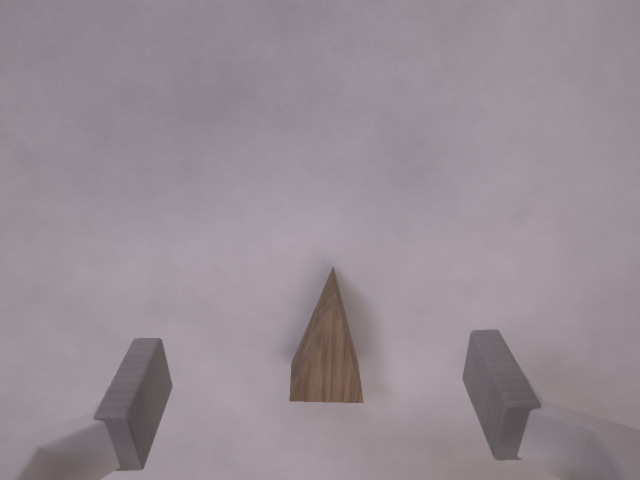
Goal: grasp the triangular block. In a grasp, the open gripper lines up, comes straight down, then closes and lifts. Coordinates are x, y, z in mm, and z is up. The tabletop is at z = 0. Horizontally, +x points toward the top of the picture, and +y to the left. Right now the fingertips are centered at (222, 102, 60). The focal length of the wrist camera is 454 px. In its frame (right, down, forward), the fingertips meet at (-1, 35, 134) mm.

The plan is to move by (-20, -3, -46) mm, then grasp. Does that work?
Yes.

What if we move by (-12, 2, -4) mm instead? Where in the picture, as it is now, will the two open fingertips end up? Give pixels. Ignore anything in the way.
(170, 382) and (449, 375)

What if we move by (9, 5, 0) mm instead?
(146, 338) and (454, 331)

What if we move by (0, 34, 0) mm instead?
(52, 364) and (352, 357)
